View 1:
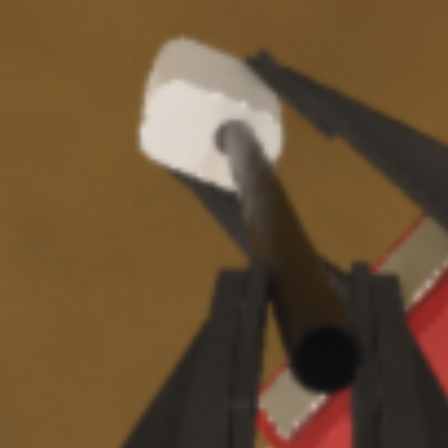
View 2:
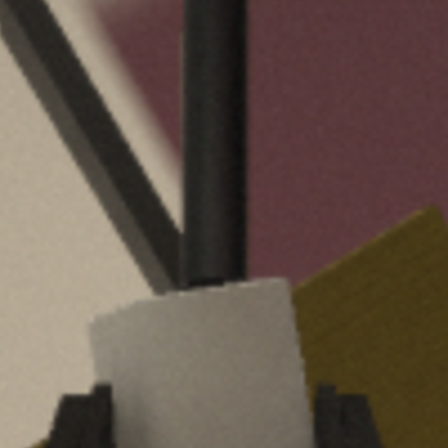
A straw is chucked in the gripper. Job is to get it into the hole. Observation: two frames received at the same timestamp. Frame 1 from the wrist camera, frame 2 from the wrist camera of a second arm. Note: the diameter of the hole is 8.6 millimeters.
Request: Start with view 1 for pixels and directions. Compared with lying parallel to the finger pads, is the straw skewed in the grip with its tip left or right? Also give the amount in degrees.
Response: left, 8°
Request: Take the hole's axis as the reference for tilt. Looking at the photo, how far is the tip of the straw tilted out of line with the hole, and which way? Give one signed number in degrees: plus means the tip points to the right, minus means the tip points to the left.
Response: -3°
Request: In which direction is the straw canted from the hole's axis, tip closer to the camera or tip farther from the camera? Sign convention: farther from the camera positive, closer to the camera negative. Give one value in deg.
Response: 11
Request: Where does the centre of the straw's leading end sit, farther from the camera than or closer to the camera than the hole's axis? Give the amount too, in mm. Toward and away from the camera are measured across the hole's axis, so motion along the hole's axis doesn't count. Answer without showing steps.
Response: closer, 0.5 mm
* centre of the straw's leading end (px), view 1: (238, 137)
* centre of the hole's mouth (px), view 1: (232, 138)
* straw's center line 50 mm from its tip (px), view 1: (258, 186)
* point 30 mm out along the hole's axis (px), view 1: (235, 194)
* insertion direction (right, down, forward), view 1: [-0.09, -0.49, 0.87]
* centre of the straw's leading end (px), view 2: (214, 284)
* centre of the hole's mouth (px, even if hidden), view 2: (204, 294)
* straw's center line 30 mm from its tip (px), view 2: (215, 34)
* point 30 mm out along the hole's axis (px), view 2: (160, 40)
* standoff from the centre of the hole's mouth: 0.9 mm
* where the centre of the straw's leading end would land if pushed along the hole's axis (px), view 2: (215, 292)
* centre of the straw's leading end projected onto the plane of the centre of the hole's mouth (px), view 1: (238, 136)
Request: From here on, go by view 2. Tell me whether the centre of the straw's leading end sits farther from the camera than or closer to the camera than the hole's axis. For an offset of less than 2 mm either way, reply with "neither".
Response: neither
